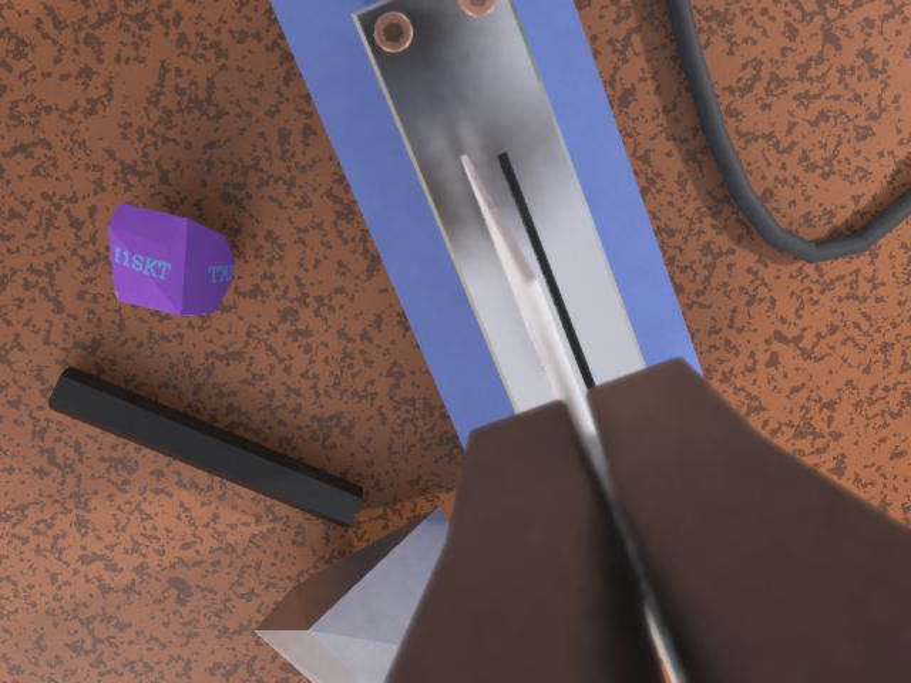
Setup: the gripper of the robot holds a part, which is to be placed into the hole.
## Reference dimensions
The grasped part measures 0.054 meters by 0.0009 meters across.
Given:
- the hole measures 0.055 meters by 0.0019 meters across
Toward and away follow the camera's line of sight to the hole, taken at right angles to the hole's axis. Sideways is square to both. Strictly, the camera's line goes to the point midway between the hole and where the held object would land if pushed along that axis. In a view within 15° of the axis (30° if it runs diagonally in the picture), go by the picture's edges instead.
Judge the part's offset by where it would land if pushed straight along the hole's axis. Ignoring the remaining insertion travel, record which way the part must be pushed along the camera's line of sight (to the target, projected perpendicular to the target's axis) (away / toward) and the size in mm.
Away, 6.3 mm

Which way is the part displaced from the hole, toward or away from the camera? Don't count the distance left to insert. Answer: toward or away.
toward

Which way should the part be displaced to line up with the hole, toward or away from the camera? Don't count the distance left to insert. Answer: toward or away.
away

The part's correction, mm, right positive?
6.3 mm

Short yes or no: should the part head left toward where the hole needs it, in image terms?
No
